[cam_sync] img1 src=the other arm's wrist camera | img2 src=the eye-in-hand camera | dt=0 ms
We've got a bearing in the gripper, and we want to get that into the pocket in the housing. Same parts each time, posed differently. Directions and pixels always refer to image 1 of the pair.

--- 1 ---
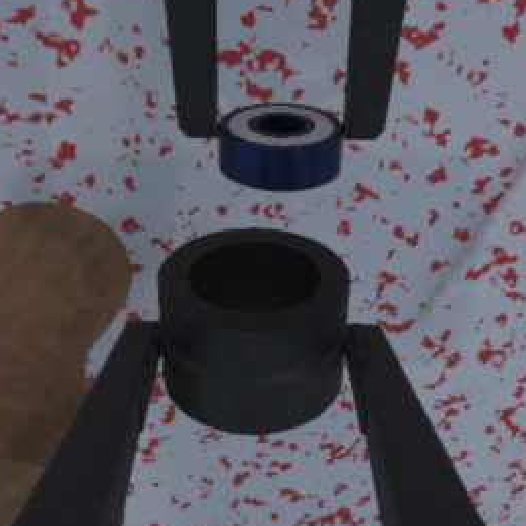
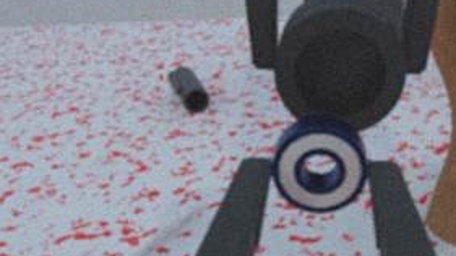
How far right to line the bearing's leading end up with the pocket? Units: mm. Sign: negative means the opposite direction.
-4
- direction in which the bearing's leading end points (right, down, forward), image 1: [-0.02, 0.86, 0.52]

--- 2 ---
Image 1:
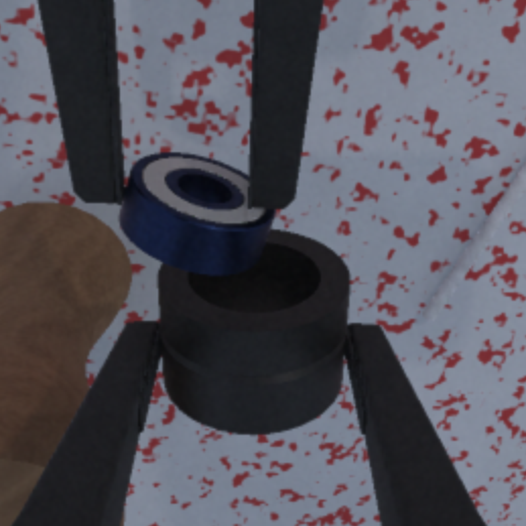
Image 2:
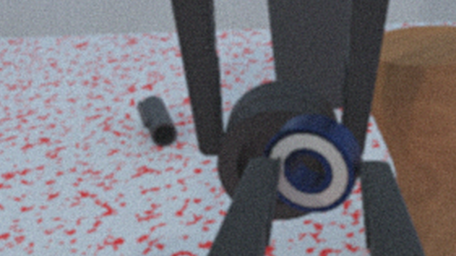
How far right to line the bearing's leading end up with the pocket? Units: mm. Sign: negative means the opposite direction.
10
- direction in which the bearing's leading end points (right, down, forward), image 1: [-0.31, 0.82, 0.49]

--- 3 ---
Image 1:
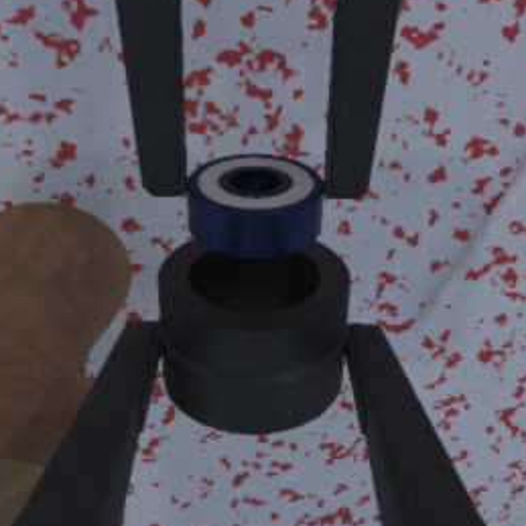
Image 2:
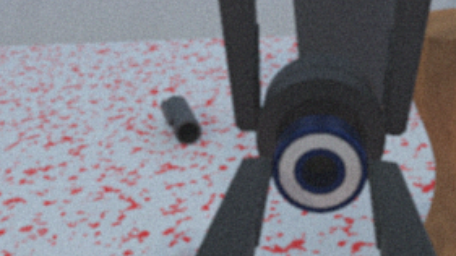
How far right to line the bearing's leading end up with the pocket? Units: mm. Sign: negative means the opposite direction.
0
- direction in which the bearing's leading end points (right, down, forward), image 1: [-0.02, 0.86, 0.52]
